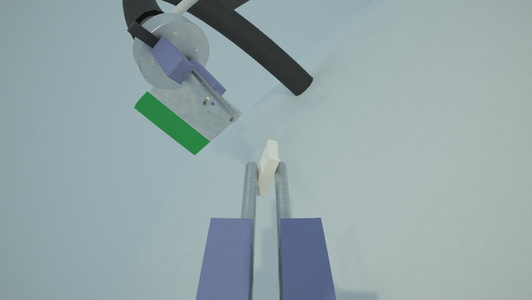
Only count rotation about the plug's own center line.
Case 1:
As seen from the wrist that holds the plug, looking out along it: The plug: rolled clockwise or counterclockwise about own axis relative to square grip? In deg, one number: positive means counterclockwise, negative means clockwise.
-18
